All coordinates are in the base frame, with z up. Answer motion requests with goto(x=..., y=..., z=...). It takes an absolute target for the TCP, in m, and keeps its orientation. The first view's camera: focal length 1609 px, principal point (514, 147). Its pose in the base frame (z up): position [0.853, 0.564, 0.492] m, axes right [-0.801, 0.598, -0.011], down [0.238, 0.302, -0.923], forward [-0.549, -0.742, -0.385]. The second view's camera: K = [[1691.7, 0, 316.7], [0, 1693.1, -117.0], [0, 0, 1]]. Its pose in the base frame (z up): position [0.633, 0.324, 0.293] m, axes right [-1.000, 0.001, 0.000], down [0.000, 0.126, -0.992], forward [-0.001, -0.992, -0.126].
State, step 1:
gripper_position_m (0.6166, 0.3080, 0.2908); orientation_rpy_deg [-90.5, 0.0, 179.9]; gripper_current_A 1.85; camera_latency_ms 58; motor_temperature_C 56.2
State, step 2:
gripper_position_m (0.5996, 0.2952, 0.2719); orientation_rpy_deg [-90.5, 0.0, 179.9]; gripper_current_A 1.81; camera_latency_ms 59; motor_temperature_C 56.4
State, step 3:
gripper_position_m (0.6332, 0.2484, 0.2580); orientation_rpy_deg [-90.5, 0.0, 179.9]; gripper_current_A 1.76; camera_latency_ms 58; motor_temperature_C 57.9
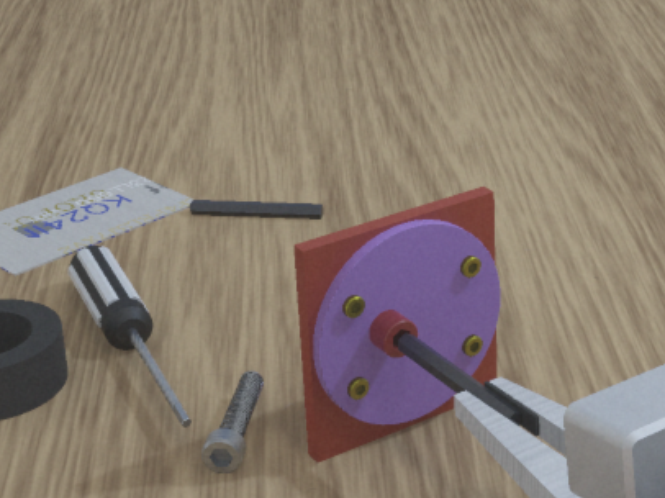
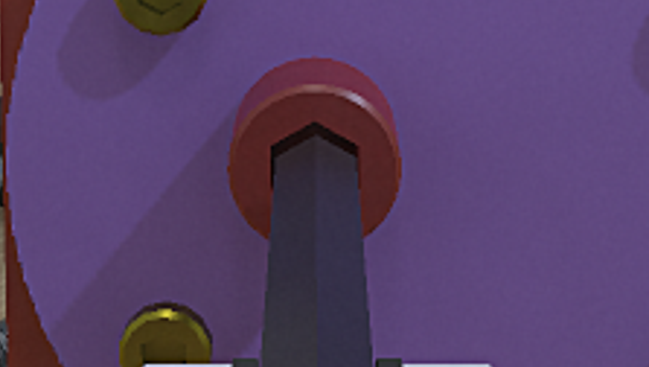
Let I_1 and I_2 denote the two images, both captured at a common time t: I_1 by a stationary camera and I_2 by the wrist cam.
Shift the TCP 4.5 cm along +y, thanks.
goto(x=0.6332, y=0.2934, z=0.2580)
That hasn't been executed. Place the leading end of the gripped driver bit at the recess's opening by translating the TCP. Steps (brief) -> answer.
Now at (0.6332, 0.2484, 0.2580)
Move by (0.0001, -0.0016, 0.0000)
x: 0.6332 + 0.0001 = 0.6333
y: 0.2484 - 0.0016 = 0.2468
z: 0.2580 + 0.0000 = 0.2580
Answer: goto(x=0.6333, y=0.2468, z=0.2580)
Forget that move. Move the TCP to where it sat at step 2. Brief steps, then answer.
Now at (0.6332, 0.2484, 0.2580)
Move by (-0.0336, 0.0468, 0.0139)
x: 0.6332 - 0.0336 = 0.5996
y: 0.2484 + 0.0468 = 0.2952
z: 0.2580 + 0.0139 = 0.2719
Answer: goto(x=0.5996, y=0.2952, z=0.2719)
